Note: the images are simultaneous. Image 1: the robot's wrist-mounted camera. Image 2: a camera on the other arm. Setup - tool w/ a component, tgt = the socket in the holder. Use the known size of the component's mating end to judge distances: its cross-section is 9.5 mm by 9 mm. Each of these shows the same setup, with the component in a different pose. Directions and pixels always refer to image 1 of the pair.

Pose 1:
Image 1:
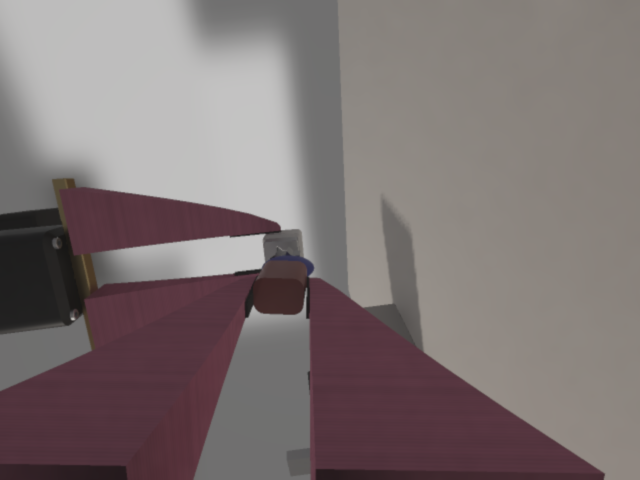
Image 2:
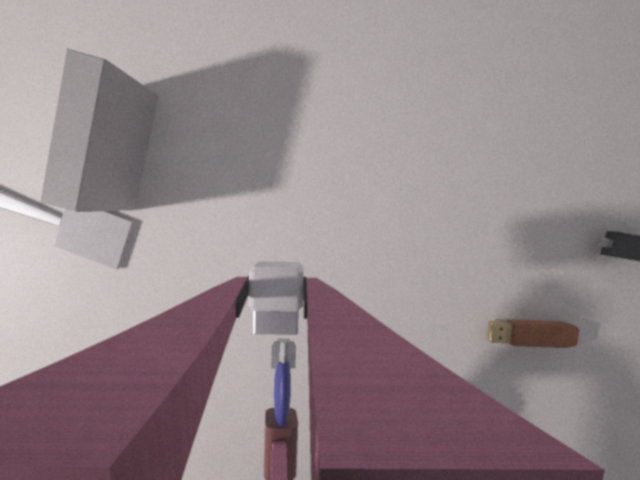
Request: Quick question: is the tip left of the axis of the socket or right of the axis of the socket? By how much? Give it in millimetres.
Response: right, 5 mm
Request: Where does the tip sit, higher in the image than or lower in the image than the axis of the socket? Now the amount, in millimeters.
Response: higher, 3 mm
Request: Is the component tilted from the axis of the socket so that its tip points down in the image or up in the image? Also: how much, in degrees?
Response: up, 1.2°
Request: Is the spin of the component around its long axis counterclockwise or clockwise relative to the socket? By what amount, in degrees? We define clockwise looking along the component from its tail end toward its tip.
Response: clockwise, 5.6°

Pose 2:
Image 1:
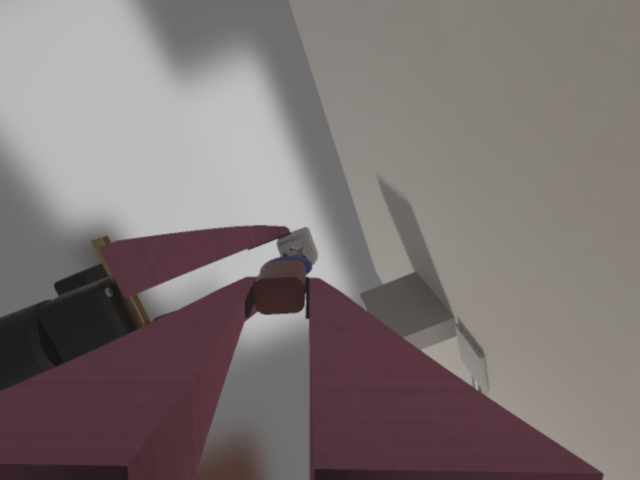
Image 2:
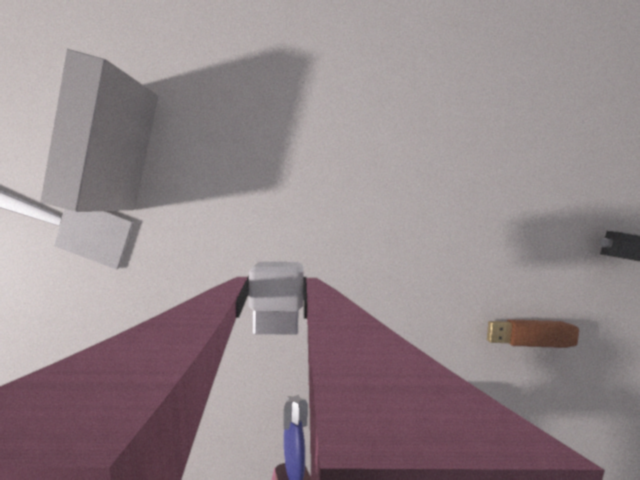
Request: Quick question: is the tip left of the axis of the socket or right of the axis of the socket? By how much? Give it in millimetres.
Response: left, 2 mm
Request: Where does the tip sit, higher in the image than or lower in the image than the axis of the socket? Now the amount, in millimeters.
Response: higher, 7 mm
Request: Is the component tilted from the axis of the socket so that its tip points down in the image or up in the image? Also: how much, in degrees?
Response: up, 0.5°
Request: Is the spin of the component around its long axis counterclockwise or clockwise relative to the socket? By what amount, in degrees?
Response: clockwise, 15.9°

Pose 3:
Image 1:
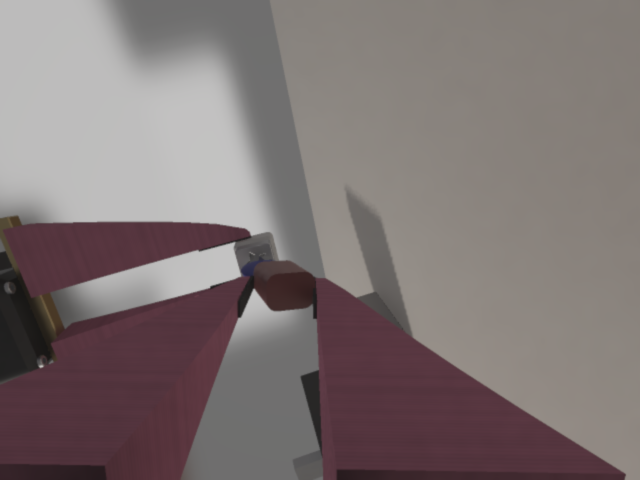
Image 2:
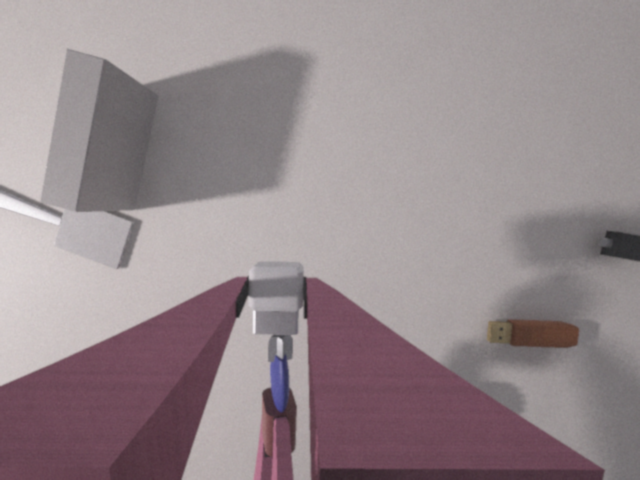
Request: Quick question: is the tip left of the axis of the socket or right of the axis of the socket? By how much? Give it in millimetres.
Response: right, 1 mm
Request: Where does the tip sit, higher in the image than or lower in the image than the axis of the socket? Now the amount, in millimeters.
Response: higher, 1 mm
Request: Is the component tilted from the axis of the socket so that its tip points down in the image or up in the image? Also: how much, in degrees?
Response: down, 2.2°
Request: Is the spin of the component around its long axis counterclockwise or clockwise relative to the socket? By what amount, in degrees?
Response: clockwise, 13.7°

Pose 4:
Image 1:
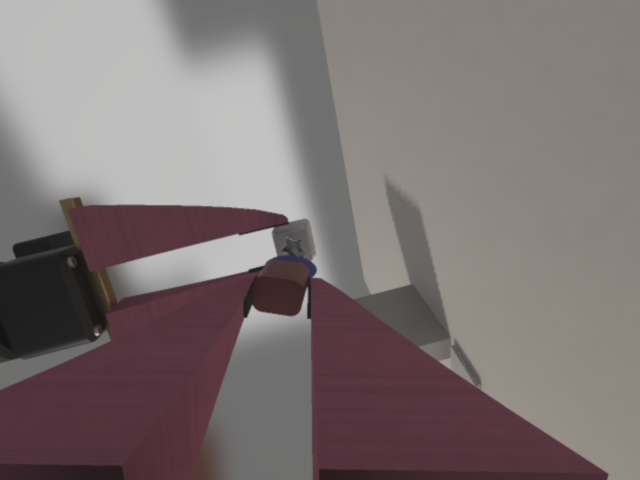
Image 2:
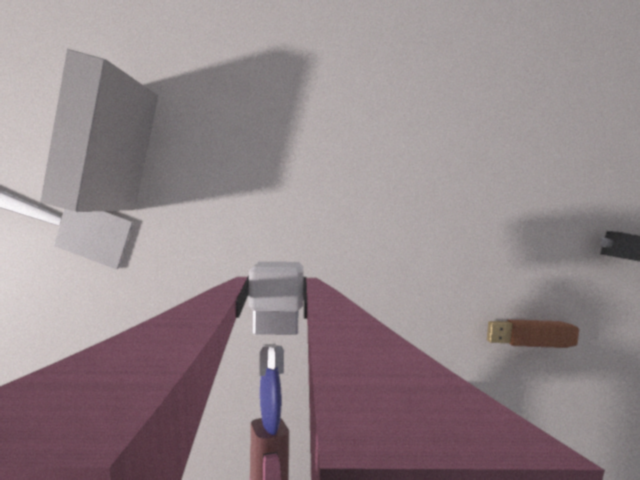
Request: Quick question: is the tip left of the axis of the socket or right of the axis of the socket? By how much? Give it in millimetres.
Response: right, 2 mm
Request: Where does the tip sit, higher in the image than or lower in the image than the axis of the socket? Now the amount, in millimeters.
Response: lower, 2 mm
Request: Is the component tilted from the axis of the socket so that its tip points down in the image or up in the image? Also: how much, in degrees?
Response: up, 1.2°
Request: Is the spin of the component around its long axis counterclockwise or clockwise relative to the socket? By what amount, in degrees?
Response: clockwise, 18.9°

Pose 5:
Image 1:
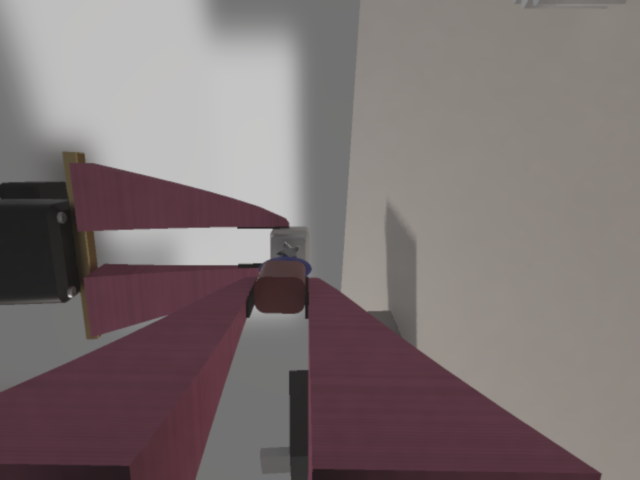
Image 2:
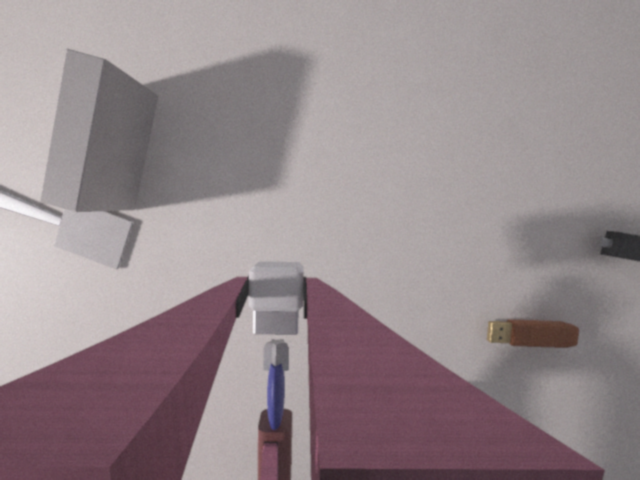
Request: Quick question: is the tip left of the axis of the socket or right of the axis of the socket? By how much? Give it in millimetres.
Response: 0 mm
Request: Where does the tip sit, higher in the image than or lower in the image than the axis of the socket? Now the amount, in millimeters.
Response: 0 mm
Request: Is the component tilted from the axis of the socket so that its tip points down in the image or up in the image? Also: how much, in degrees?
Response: 0.0°
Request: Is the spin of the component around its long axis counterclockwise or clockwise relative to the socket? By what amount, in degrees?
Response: 0.0°
